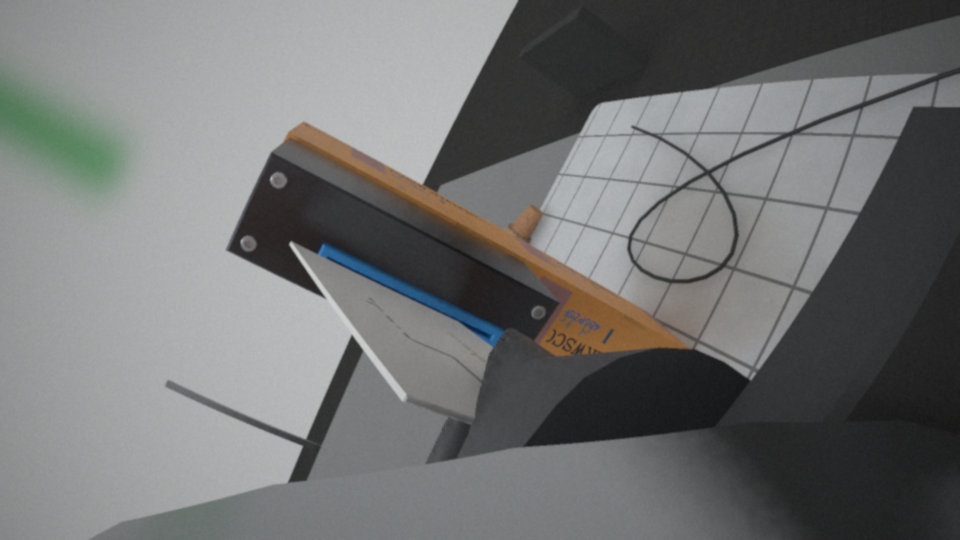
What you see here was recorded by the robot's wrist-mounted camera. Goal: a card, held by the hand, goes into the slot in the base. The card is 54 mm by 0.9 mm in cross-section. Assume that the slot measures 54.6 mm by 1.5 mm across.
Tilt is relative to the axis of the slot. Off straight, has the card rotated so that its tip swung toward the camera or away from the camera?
Away from the camera
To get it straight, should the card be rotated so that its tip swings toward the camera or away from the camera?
Toward the camera
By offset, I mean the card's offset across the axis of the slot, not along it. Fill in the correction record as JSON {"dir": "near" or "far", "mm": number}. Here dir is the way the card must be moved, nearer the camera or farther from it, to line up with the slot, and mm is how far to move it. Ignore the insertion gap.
{"dir": "far", "mm": 9}
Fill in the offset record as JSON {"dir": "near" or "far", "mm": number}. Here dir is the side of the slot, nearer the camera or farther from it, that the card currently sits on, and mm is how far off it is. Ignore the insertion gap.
{"dir": "near", "mm": 9}
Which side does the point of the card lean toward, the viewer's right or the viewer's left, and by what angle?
The viewer's left, 16°
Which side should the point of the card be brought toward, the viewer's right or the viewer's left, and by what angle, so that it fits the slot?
The viewer's right, 16°
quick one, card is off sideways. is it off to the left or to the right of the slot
to the left
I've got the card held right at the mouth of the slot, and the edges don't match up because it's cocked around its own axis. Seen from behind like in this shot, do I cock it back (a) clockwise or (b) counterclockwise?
b
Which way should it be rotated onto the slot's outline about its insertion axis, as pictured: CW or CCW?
CCW
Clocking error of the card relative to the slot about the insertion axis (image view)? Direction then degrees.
CW 2 deg
